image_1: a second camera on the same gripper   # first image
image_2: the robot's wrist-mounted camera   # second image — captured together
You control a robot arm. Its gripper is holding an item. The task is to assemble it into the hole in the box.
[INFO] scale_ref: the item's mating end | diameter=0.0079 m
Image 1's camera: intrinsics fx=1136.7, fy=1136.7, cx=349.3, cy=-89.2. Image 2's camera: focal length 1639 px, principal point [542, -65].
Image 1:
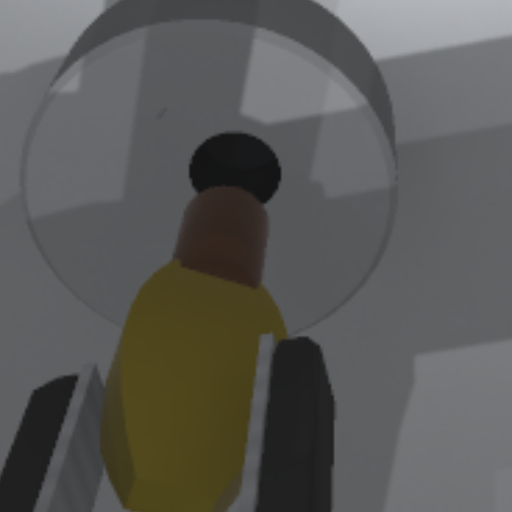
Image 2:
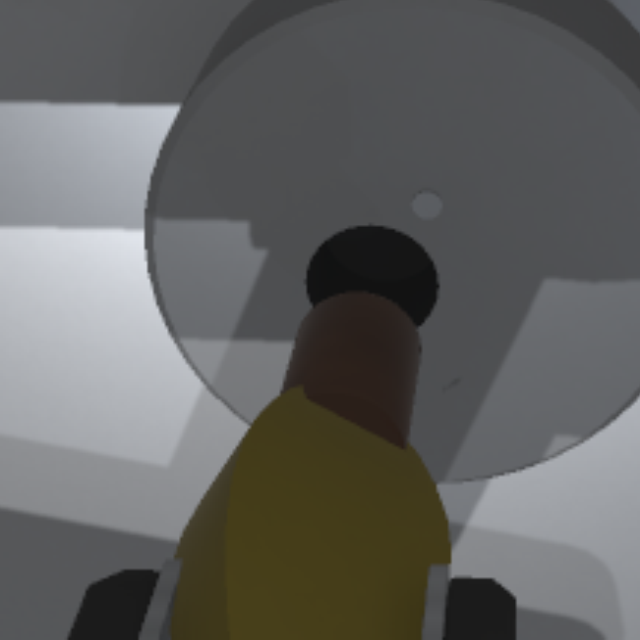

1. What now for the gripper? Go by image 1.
It's lined up and straight, so guide it straight in.
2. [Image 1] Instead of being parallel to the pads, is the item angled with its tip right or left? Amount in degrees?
0°
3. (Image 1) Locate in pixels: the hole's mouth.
[235, 172]
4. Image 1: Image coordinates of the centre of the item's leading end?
[226, 221]
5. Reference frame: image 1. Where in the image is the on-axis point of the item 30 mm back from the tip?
[175, 480]
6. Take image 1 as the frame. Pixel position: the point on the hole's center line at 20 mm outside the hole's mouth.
[208, 303]
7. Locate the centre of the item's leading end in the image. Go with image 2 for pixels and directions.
[359, 344]
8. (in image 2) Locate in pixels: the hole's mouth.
[372, 284]
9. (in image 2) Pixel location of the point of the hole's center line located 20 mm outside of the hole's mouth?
[333, 468]
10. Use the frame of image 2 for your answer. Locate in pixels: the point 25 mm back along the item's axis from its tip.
[299, 627]
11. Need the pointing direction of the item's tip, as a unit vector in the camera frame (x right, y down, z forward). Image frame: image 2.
[0.01, -0.31, 0.95]
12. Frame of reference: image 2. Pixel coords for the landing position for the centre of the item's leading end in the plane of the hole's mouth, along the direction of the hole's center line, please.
[372, 280]
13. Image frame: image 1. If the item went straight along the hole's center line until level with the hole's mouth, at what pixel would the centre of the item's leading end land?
[235, 175]
